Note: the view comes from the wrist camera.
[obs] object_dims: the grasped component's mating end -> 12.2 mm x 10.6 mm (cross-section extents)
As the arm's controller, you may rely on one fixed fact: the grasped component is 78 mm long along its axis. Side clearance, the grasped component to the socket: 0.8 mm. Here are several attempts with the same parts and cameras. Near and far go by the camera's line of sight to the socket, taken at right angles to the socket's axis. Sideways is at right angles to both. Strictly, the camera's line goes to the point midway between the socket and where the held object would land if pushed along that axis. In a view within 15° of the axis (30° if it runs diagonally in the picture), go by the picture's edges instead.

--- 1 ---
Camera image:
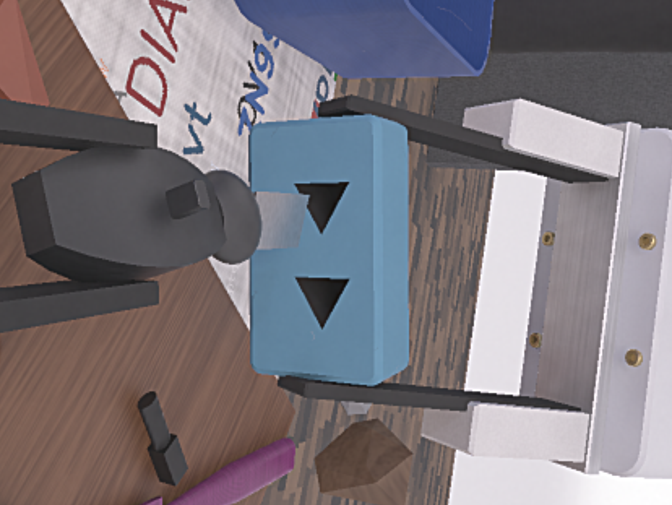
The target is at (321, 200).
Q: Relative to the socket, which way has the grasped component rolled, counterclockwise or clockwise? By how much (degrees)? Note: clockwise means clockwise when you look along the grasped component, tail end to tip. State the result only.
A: counterclockwise, 17 degrees
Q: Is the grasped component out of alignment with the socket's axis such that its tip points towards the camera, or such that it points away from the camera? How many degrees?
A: towards, 2 degrees
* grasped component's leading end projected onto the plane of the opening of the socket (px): (322, 217)

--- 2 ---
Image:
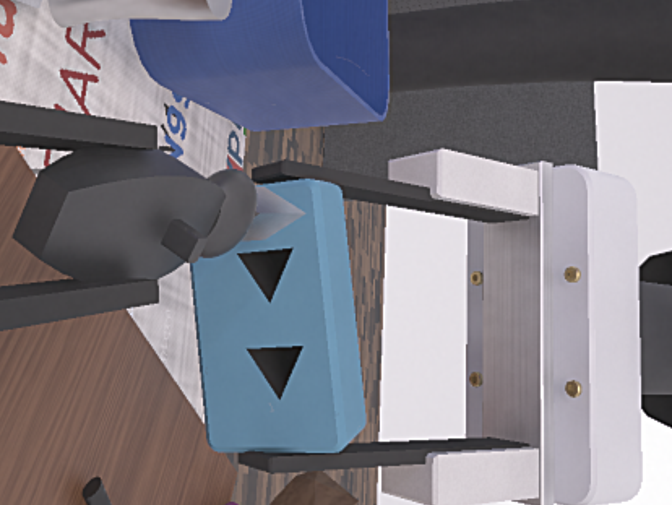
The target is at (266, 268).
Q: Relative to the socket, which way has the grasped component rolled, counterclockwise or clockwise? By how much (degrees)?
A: clockwise, 36 degrees
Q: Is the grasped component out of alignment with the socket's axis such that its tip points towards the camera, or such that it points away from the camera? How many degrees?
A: towards, 7 degrees
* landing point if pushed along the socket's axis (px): (292, 213)

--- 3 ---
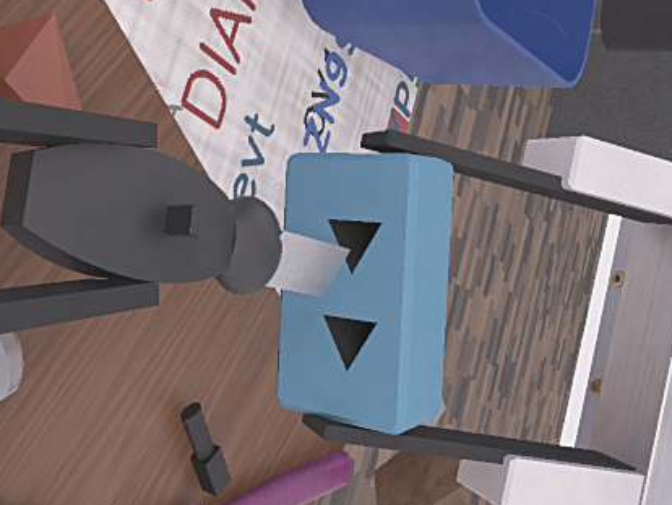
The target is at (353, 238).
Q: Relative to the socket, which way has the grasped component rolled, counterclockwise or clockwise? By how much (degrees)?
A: counterclockwise, 3 degrees
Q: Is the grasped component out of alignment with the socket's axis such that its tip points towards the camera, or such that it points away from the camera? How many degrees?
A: towards, 4 degrees
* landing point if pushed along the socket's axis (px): (366, 261)

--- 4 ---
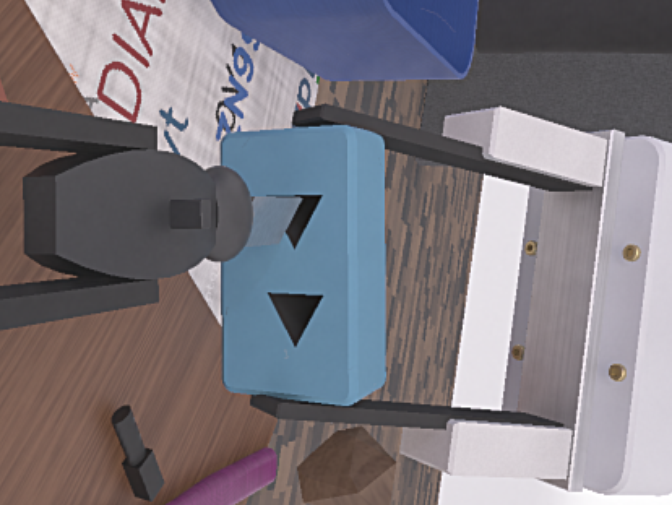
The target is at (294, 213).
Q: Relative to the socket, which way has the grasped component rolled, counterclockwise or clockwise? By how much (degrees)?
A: 0 degrees
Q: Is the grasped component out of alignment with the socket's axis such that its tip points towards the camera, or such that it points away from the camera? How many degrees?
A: 0 degrees
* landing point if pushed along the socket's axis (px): (294, 213)

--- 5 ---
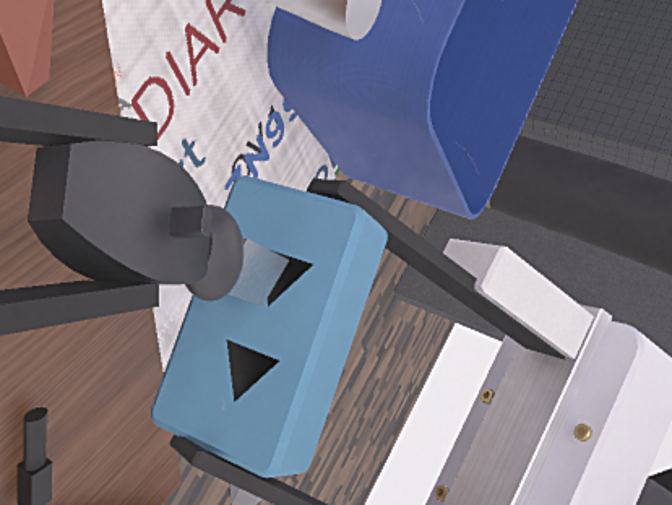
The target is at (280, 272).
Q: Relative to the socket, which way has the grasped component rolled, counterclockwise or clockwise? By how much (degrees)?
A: counterclockwise, 18 degrees
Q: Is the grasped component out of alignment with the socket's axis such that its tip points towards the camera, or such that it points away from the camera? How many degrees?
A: 0 degrees
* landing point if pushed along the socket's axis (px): (274, 280)

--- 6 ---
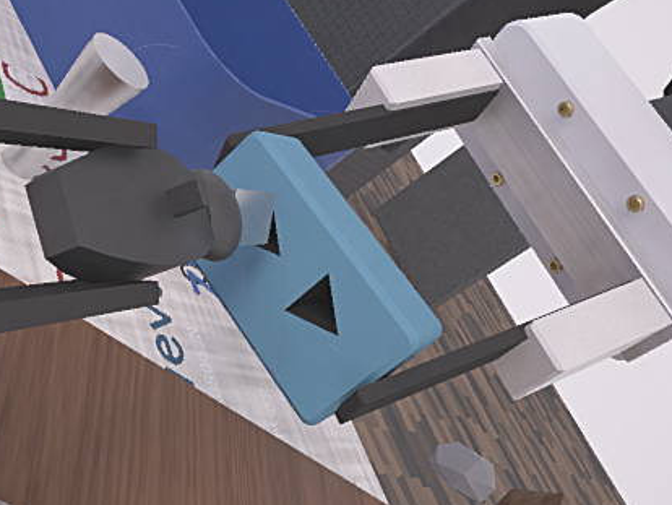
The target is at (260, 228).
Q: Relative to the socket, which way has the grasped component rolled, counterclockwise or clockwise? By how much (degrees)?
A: clockwise, 21 degrees
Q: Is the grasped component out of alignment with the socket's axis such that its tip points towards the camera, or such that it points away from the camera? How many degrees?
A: away, 5 degrees
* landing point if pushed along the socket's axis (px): (274, 214)

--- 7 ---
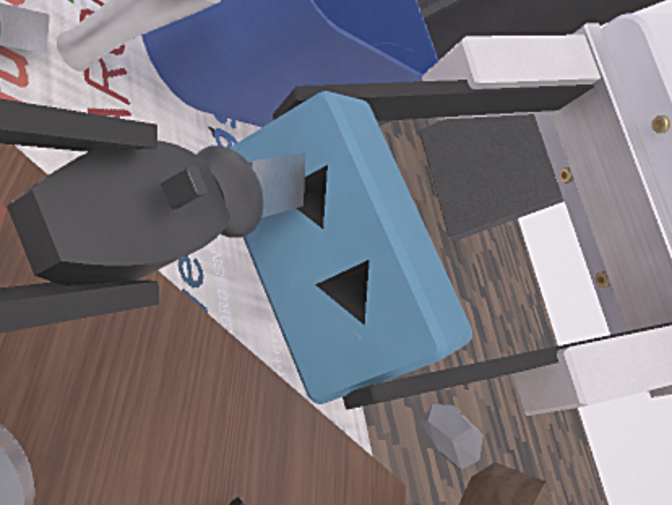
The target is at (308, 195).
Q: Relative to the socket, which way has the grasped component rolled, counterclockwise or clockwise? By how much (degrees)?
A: clockwise, 2 degrees
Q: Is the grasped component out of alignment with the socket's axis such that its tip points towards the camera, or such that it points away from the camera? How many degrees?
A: towards, 1 degree
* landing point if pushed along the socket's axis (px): (301, 177)
